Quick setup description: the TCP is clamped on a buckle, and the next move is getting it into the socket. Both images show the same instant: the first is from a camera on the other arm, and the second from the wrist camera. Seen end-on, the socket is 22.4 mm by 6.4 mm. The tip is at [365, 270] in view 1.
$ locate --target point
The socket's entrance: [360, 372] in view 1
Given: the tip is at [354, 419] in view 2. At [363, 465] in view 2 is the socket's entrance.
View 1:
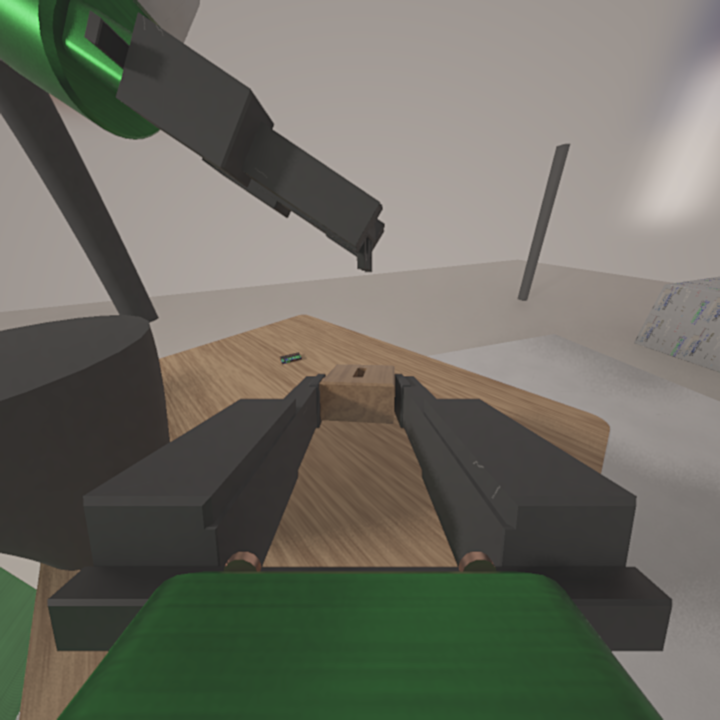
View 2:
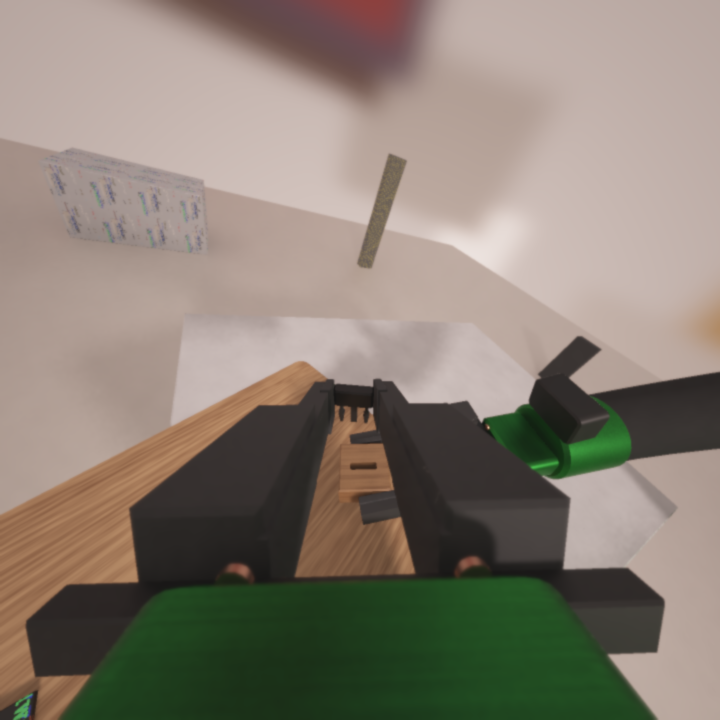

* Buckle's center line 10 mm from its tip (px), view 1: [365, 252]
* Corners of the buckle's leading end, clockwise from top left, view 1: [356, 268], [365, 268], [372, 272], [364, 272]
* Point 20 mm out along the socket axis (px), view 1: [359, 340]
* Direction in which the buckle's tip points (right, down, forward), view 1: [0.01, 0.97, 0.23]
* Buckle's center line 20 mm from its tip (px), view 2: [353, 400]
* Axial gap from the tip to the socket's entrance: 60.7 mm
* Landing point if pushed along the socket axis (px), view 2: [354, 462]
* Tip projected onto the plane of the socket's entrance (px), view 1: [365, 369]
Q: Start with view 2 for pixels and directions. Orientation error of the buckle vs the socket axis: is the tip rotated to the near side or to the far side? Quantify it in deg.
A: 0°
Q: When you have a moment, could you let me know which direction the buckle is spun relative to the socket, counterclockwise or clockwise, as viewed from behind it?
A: Clockwise
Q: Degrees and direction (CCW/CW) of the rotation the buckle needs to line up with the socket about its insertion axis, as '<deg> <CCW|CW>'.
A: 7 CCW
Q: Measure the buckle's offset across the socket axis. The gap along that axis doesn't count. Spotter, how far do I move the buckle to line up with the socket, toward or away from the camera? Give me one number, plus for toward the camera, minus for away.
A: +2.5 mm
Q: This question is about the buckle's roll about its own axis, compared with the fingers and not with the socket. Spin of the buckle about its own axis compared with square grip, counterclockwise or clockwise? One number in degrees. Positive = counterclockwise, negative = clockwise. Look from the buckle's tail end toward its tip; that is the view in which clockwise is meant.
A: -7
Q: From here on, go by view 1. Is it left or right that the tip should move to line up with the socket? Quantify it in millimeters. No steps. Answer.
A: 3.7 mm left
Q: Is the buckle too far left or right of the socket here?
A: right
